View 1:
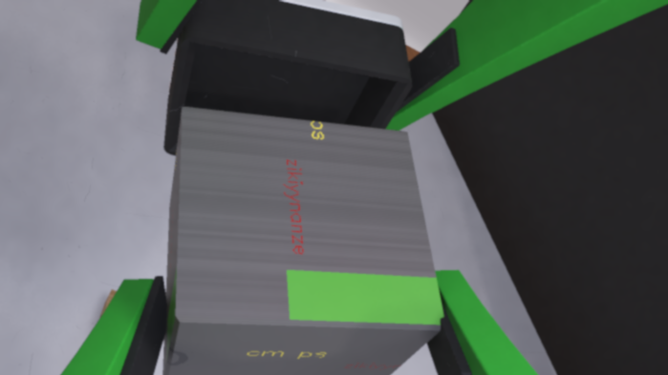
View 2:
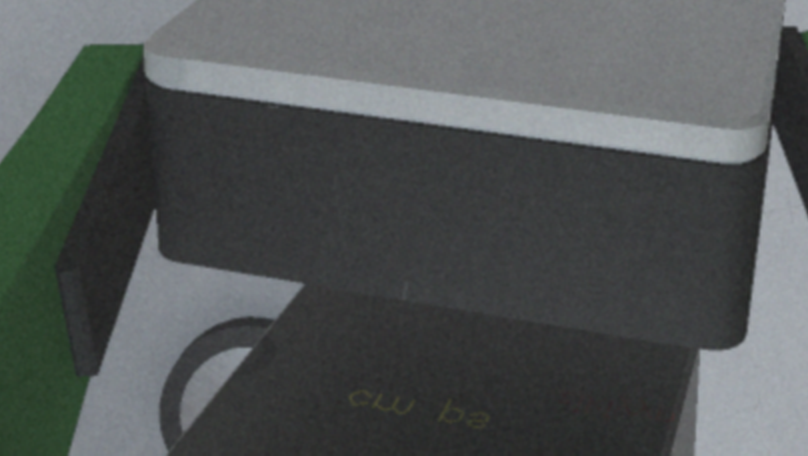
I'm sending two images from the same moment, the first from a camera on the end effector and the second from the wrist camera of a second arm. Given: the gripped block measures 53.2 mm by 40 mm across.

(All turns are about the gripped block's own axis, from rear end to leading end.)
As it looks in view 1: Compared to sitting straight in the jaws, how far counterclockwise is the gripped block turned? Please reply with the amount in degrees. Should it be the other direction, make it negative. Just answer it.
-14
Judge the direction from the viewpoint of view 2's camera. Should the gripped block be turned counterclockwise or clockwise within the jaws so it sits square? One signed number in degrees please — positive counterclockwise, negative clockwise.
-14
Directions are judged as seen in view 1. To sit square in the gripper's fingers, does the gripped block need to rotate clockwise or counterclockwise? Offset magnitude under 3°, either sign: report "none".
counterclockwise
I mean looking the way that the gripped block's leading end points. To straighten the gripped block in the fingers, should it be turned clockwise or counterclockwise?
counterclockwise
